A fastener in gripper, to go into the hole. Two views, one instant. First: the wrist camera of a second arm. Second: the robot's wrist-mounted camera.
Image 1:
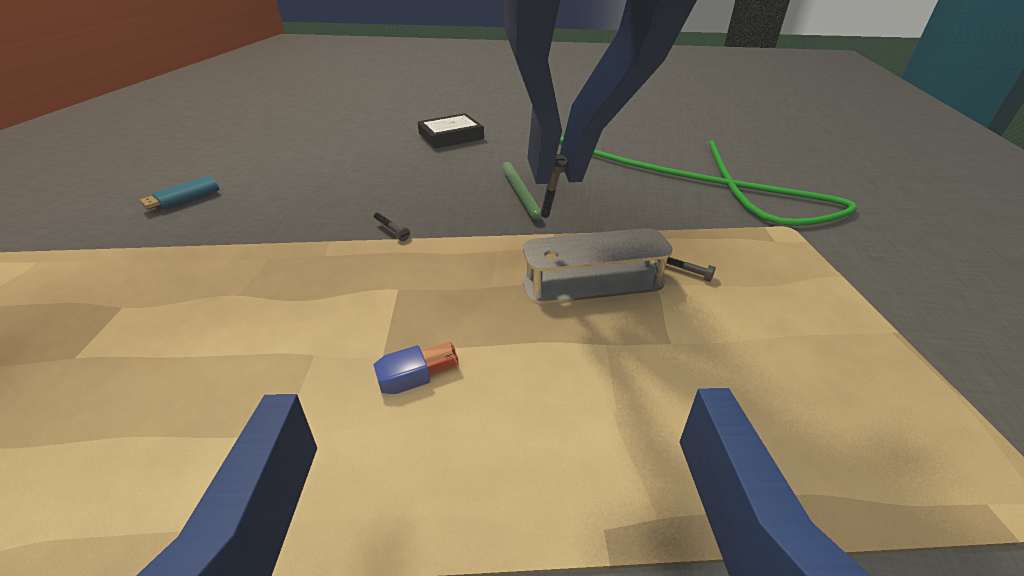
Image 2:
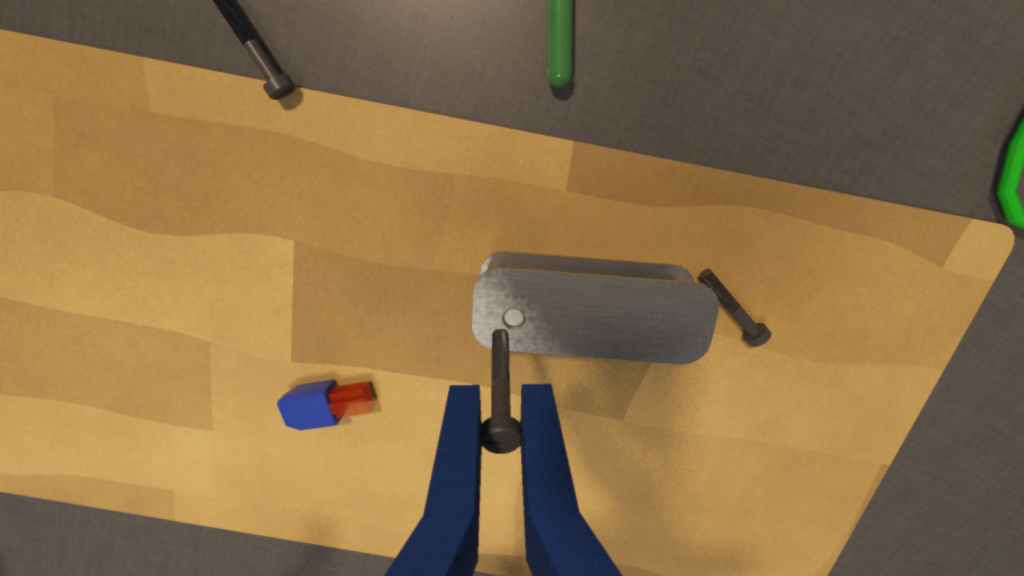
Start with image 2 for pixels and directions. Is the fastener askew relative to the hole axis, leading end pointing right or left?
left
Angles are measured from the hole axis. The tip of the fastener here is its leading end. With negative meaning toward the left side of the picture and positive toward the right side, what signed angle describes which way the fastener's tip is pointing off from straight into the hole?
-5°
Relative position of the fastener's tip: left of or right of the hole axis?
left
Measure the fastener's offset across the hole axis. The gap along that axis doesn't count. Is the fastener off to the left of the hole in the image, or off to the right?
It's off to the left.
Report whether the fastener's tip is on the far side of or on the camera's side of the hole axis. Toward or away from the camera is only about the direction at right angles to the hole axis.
camera's side
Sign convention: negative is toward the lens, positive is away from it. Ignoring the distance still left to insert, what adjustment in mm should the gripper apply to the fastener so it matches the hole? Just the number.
4.3
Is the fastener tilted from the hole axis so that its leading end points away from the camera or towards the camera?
towards
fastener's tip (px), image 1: (544, 214)
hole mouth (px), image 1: (551, 254)
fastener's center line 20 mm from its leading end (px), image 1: (551, 186)
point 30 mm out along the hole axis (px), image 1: (553, 205)
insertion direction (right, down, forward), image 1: [0.01, 0.79, 0.62]
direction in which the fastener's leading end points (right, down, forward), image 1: [-0.12, 0.58, 0.81]
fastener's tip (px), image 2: (500, 334)
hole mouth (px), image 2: (513, 319)
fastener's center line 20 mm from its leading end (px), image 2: (500, 386)
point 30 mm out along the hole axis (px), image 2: (510, 360)
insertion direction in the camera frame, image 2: [0.03, -0.32, 0.95]
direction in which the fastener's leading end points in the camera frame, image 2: [-0.03, -0.58, 0.81]
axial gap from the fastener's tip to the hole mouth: 22.7 mm
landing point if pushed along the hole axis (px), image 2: (504, 306)
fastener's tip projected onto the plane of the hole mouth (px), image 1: (543, 250)
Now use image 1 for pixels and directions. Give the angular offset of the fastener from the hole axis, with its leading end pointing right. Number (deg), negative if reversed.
-9
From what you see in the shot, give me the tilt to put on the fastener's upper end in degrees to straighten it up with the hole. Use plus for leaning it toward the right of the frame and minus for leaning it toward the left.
-9°
